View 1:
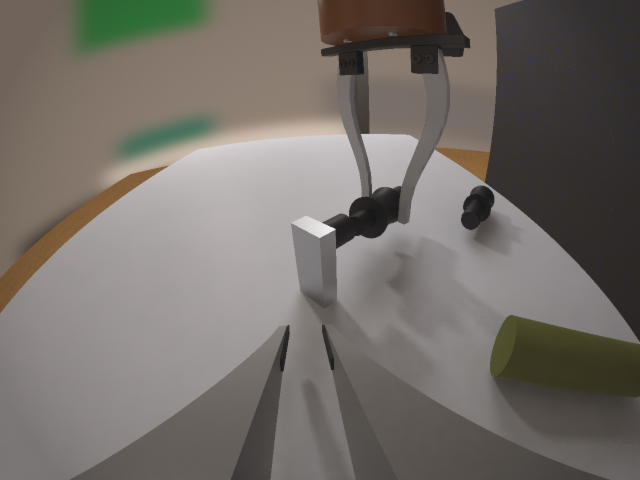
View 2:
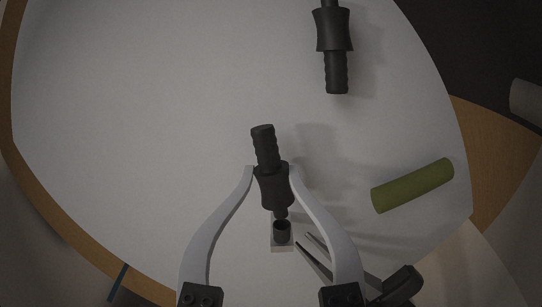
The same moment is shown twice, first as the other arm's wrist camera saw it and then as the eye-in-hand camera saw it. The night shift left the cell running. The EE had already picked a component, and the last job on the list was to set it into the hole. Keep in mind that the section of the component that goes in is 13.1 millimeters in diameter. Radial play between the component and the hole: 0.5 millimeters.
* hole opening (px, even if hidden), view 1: x=345, y=226
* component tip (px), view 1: x=354, y=226
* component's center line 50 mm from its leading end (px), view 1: x=387, y=204
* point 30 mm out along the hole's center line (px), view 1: x=375, y=209
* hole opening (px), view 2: x=281, y=224
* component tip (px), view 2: x=281, y=215
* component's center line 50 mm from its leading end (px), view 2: x=270, y=165
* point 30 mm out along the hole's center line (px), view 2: x=281, y=199
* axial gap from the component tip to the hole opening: 8.5 mm
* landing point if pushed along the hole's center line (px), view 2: x=281, y=221
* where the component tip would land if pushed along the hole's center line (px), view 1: x=345, y=231
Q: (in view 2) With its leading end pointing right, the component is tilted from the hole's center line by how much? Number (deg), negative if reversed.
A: +9.4
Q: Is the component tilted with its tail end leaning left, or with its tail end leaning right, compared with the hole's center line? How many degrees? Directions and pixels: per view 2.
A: left, 9.4°
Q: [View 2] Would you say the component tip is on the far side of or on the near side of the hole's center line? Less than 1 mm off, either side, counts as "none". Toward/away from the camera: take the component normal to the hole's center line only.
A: far side
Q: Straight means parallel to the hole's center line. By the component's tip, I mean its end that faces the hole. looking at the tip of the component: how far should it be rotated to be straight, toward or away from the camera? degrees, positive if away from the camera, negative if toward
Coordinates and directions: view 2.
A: +5.3°
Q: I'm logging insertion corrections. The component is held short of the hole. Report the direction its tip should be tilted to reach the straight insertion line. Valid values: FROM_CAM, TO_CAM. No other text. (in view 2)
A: FROM_CAM
